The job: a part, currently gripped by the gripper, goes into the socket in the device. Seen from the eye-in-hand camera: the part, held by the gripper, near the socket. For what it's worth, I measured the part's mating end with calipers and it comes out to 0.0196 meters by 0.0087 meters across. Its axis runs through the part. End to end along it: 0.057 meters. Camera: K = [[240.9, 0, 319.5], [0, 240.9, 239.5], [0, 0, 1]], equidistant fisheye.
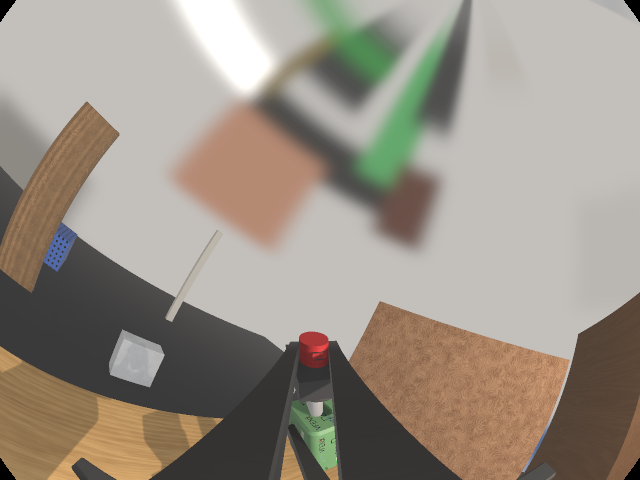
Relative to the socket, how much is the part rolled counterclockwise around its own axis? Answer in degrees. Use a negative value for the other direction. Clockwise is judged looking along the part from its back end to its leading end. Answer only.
-15

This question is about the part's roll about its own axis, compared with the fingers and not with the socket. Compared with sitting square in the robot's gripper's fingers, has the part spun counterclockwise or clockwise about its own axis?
counterclockwise

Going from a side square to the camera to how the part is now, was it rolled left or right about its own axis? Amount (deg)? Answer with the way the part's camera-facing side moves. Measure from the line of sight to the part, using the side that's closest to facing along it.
13° right
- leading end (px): (314,409)
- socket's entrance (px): (319,407)
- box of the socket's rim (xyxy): [309, 399, 330, 415]
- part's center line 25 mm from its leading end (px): (313,381)
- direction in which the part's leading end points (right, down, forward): [0.00, 1.00, -0.02]
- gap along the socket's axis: 1.0 mm
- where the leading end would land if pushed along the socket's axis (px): (314,410)
